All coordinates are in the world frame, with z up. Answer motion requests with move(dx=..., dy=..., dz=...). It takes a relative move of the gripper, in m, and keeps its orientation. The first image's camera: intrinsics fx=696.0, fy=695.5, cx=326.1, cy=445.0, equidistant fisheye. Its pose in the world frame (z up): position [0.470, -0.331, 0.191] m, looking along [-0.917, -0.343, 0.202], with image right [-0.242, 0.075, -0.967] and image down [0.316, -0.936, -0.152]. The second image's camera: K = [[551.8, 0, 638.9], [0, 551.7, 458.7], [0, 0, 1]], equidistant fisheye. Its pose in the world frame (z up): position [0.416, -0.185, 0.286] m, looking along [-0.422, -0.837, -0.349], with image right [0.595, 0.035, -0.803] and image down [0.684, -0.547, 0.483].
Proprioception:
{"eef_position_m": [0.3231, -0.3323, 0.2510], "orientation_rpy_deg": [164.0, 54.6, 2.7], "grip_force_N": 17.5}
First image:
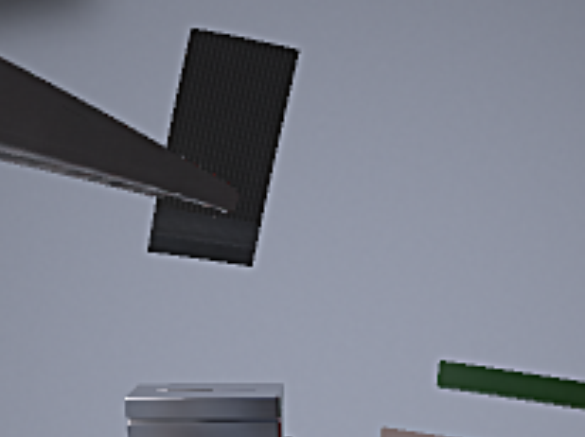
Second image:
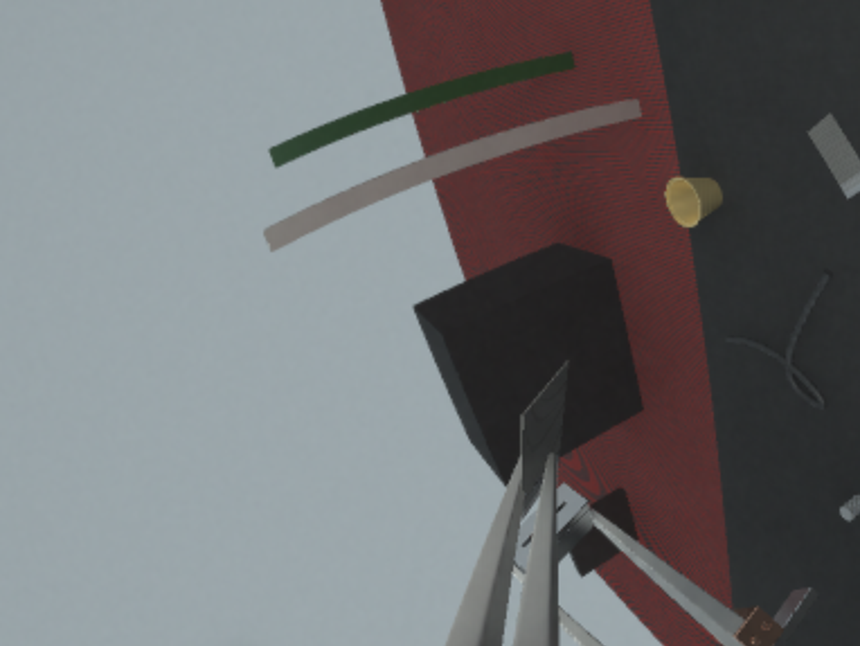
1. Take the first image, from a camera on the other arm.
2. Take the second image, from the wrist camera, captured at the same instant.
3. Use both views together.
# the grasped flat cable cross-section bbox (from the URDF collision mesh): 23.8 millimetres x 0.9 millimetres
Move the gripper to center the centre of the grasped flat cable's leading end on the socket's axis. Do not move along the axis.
move(dx=-0.0046, dy=-0.0002, dz=0.0022)
